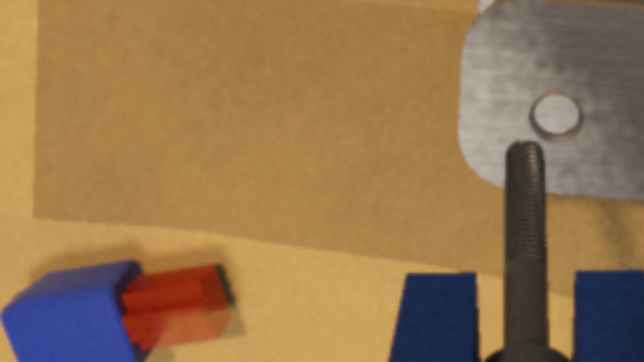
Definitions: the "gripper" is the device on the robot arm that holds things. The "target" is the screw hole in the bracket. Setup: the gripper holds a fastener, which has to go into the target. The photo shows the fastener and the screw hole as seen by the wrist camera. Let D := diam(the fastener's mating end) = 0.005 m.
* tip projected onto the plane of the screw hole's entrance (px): (534, 88)
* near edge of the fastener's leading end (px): (526, 138)
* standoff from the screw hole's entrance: 22.7 mm
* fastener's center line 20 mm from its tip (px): (525, 276)
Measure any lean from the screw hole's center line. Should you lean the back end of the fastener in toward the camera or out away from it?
toward
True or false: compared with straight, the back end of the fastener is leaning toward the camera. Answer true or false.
false
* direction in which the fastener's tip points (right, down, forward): [-0.03, -0.58, 0.81]
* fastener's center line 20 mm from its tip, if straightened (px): (513, 231)
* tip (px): (524, 153)
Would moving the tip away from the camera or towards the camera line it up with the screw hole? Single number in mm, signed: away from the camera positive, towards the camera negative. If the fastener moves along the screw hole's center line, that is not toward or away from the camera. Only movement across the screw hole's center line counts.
4.3
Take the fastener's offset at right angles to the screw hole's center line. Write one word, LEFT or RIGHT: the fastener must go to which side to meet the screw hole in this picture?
RIGHT
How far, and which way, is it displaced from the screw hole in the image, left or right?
3.7 mm left
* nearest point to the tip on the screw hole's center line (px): (551, 187)
